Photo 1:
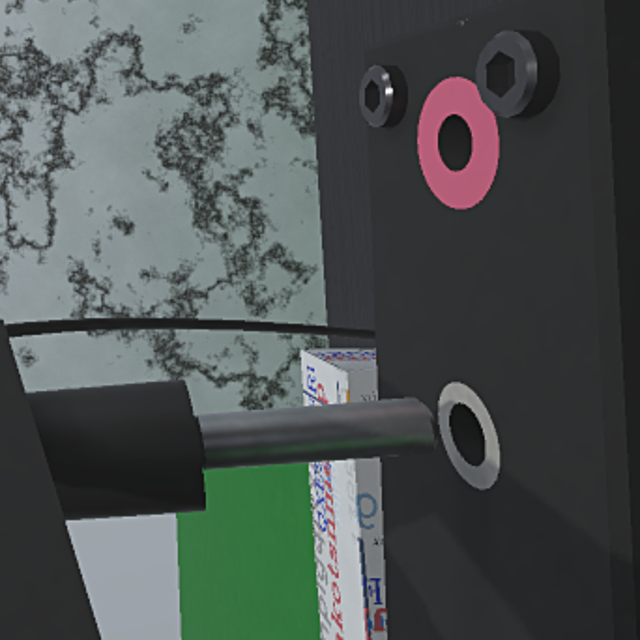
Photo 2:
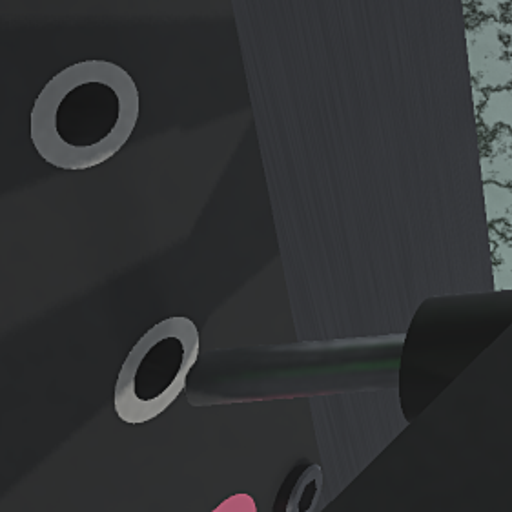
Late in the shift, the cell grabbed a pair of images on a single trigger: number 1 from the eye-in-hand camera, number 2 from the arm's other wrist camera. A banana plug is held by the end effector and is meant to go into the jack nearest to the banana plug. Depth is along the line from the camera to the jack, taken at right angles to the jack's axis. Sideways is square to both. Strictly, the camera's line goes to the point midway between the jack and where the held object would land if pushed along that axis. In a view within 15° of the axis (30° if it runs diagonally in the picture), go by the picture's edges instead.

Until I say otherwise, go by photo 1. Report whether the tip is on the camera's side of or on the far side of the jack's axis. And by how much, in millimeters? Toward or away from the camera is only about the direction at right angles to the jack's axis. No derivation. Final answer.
Camera's side, 0.4 mm

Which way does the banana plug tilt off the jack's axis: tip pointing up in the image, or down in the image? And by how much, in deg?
Up, 4°

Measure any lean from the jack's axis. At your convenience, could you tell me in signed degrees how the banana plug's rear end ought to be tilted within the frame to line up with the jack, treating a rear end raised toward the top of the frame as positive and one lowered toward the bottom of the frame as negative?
+4°

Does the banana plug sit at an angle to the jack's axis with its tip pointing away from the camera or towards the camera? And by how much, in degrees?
Towards, 5°

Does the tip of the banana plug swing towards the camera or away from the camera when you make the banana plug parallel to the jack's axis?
Away
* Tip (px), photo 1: [428, 424]
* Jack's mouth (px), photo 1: [467, 434]
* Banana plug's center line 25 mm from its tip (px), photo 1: [104, 449]
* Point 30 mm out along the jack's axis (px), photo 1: [77, 438]
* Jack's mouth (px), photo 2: [158, 368]
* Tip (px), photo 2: [197, 378]
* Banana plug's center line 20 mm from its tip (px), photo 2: [452, 356]
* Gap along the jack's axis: 3.0 mm
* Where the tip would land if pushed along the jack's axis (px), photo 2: [160, 376]
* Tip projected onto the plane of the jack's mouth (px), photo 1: [467, 424]

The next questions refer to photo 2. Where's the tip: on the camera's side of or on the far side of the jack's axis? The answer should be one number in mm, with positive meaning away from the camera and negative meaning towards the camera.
0.5
